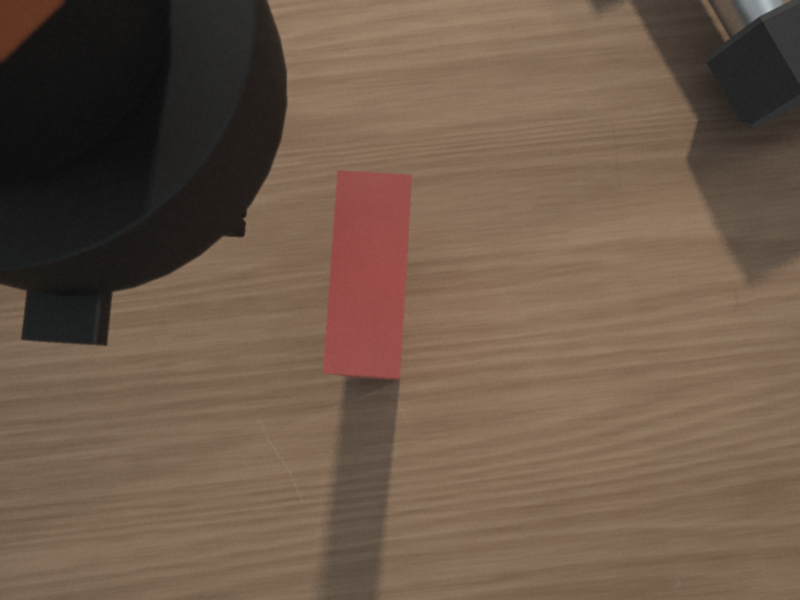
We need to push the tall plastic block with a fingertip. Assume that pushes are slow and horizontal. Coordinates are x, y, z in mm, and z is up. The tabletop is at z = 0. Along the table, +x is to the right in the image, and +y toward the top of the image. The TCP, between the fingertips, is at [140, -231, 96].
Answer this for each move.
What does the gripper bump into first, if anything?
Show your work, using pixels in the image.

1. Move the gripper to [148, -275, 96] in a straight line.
Path of the gripper's tip: [219, 217] to [243, 356]
Height above the table: 96 mm to 96 mm
Nothing is in the way.
Answer: Nothing
